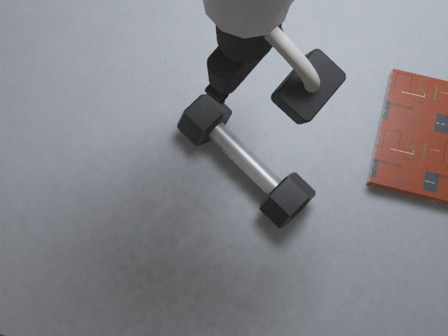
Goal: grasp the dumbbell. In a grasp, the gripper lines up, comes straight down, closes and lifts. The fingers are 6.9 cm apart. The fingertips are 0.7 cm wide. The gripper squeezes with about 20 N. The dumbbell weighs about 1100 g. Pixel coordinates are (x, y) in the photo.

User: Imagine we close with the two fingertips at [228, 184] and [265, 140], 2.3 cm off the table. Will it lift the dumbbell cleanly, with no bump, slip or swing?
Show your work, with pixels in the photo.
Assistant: Way in: clear.
The fingers overlap it by 1.5 cm from their tips.
Width at the pads: 2.3 cm
Once gripped, the pads press on it about 5° from head-on.
Weight: about 1100 g
Center of mass: [245, 158], 0.3 cm horizontally from the middle of where it's gripped
The pads can hold that.
Answer: Yes
